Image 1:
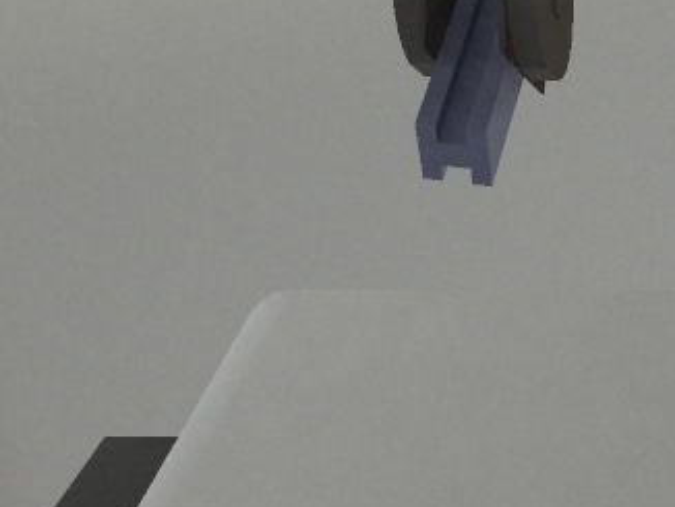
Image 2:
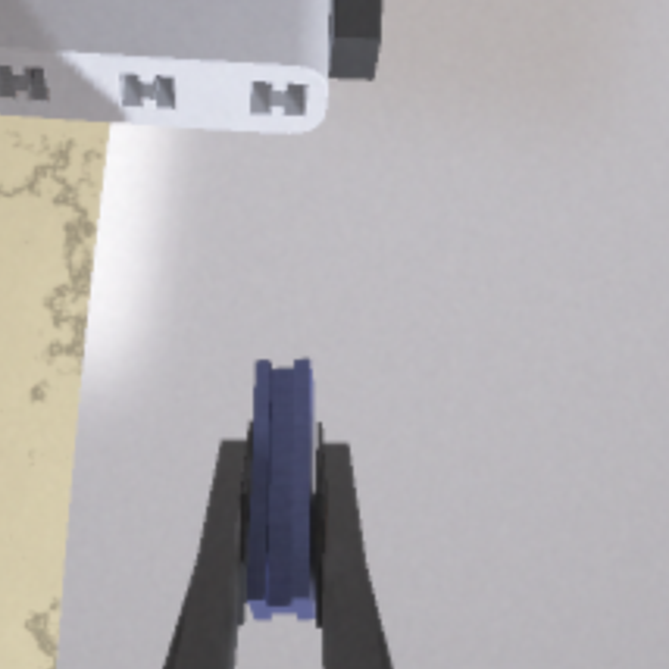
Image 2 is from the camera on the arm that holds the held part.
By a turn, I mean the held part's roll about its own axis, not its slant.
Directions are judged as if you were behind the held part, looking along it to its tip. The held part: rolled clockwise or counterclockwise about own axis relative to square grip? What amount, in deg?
counterclockwise, 7°
